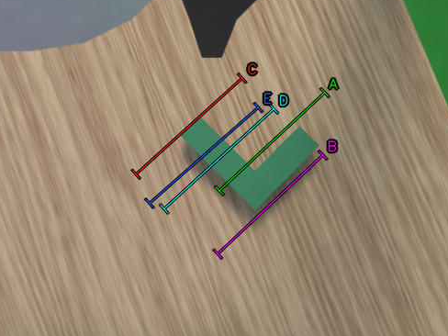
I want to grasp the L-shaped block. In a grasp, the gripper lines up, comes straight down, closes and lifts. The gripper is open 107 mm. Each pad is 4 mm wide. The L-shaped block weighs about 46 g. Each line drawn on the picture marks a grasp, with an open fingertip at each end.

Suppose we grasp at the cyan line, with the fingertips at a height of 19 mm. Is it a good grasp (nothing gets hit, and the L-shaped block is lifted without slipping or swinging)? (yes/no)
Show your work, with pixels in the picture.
Open fingertips: (164, 208) and (273, 108)
Way in: clear.
The fingers overlap it by 3 mm from their tips.
Width at the pads: 19 mm
Once gripped, the pads press on it head-on.
Weight: about 46 g
Center of mass: (249, 161), 21 mm horizontally from the middle of where it's gripped
The pads can hold that.
Answer: yes
